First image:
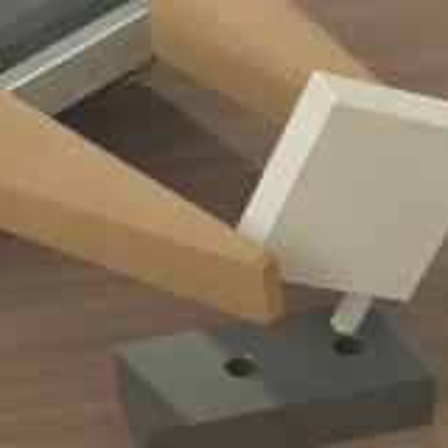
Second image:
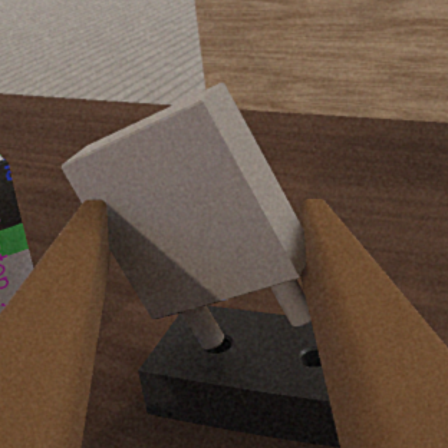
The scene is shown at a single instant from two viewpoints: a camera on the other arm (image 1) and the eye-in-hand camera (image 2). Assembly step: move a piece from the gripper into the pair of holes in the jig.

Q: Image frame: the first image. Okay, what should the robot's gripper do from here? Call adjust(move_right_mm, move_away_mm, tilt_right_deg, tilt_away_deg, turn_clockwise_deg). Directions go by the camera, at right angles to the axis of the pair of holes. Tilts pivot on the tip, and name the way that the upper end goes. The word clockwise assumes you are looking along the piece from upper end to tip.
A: adjust(0.6, -2.2, -23, -8, 1)
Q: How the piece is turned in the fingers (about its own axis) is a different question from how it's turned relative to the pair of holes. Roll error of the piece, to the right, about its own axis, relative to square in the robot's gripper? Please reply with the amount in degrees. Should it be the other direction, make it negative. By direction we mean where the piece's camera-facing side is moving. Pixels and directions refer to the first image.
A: -26
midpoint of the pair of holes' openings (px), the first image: (295, 355)
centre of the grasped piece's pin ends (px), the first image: (293, 320)
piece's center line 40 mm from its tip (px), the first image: (398, 124)
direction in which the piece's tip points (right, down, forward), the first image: [-0.34, 0.75, 0.56]
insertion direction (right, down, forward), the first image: [0.06, 0.75, 0.66]
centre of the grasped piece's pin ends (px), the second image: (258, 332)
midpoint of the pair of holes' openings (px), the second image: (265, 350)
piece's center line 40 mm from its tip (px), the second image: (149, 144)
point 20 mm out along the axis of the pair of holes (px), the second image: (256, 261)
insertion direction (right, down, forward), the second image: [0.13, 0.94, 0.31]
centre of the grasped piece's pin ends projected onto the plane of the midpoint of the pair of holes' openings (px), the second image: (260, 357)
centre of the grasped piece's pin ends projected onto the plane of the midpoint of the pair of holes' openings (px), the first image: (292, 346)
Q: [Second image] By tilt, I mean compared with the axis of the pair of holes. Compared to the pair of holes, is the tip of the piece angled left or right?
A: Right.
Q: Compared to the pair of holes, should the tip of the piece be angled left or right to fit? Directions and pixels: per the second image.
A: Left.
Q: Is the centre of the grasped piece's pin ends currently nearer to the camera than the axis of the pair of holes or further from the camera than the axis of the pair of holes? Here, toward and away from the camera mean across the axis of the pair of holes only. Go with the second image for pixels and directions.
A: nearer
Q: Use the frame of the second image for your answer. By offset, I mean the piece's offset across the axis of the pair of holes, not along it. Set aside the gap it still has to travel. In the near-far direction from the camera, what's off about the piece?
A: It's too near the camera.
